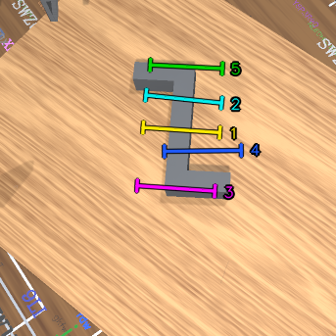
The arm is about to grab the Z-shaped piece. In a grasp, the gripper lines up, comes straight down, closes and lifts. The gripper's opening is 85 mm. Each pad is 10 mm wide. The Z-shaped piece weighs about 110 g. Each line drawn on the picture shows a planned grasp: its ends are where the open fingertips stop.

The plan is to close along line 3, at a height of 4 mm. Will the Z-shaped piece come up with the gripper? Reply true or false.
false
